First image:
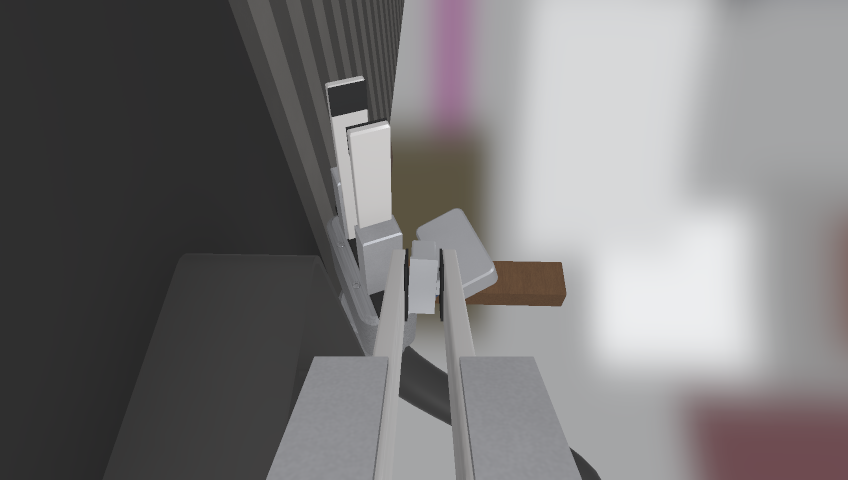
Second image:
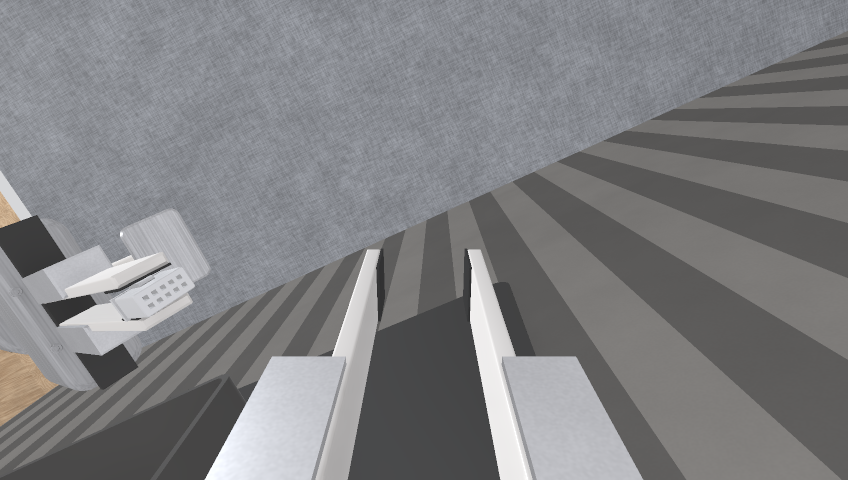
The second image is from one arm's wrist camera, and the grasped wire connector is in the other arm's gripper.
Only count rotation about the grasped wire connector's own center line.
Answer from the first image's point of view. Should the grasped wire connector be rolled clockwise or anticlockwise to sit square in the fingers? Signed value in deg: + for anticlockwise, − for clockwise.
+3

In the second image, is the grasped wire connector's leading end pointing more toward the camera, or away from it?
Toward

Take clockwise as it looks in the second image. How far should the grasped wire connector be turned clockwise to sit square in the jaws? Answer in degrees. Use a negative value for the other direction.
+3
